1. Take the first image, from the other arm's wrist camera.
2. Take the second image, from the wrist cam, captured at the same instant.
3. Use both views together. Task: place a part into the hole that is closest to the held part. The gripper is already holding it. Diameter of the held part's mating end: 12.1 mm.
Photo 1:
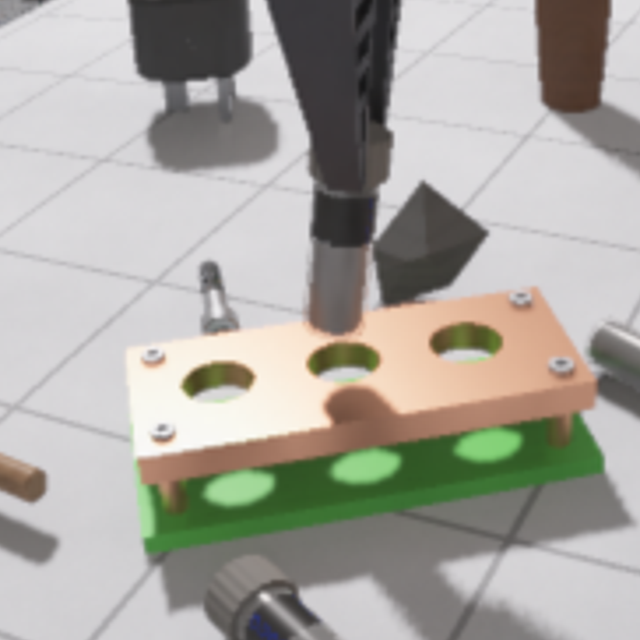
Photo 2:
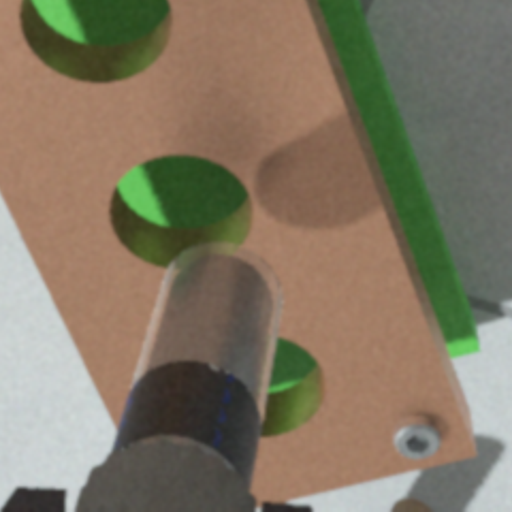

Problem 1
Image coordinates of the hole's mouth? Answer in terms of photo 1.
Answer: [343, 361]
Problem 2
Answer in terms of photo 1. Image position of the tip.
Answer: [333, 328]
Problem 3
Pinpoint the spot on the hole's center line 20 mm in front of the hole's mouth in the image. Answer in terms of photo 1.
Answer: [337, 273]
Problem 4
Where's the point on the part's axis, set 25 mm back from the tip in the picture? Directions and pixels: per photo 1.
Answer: [345, 205]
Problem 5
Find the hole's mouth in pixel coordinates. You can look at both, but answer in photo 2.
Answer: [181, 213]
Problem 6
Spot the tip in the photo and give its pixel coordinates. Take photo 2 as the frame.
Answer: [223, 290]
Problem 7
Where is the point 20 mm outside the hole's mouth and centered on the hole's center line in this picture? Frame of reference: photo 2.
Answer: [169, 355]
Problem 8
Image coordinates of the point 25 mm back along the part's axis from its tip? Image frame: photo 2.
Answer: [181, 466]
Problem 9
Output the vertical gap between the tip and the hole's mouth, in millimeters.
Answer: 10.7 mm
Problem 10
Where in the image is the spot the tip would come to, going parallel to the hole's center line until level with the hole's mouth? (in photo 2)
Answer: [226, 218]
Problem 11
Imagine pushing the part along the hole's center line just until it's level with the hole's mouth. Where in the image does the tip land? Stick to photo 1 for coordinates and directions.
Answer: [337, 374]
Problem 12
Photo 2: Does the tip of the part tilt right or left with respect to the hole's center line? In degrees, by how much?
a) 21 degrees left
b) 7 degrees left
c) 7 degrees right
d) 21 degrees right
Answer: c
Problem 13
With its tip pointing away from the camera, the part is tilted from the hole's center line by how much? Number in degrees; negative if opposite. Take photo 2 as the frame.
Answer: 7
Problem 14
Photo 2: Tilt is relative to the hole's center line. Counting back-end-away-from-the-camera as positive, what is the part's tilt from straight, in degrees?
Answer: -7 degrees
